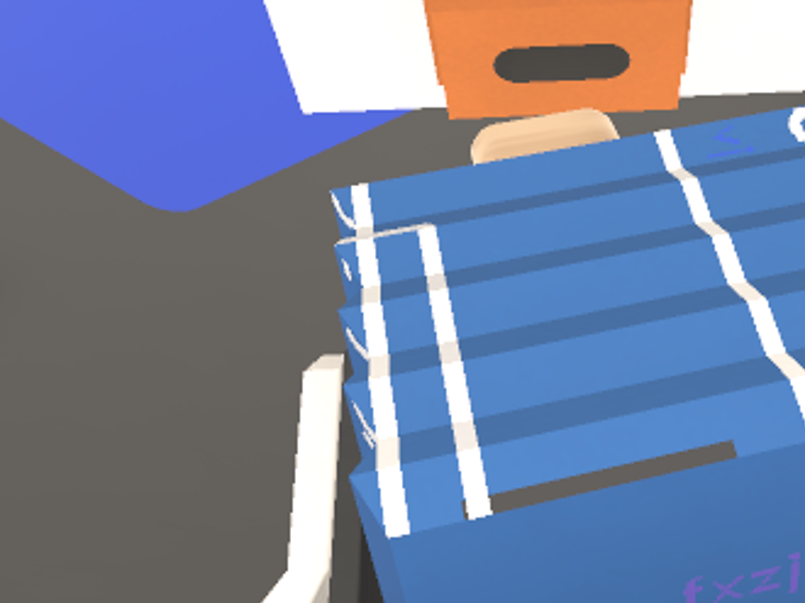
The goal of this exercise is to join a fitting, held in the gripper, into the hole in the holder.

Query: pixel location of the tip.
[541, 137]
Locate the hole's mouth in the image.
[561, 63]
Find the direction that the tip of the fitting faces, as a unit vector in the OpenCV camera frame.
[-0.23, -0.55, 0.80]
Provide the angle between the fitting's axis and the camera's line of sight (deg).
33.6
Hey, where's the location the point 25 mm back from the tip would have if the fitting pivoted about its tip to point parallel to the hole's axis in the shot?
[547, 320]
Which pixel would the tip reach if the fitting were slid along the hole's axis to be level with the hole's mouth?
[539, 60]
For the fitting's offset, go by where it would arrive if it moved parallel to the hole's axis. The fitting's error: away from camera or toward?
Toward the camera.
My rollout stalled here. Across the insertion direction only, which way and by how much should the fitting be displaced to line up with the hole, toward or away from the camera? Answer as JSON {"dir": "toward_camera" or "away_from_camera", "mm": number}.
{"dir": "away_from_camera", "mm": 0.8}
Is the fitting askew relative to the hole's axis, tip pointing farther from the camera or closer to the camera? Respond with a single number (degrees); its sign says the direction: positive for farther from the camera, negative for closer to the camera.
18.9
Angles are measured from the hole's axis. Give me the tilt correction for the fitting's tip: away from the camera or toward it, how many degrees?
Toward the camera, 18.9°
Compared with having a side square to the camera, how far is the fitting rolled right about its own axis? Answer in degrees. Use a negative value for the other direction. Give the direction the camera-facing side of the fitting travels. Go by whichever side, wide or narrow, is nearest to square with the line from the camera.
12.9
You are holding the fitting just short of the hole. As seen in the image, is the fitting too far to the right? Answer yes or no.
No
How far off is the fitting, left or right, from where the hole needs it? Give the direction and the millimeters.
2.9 mm left
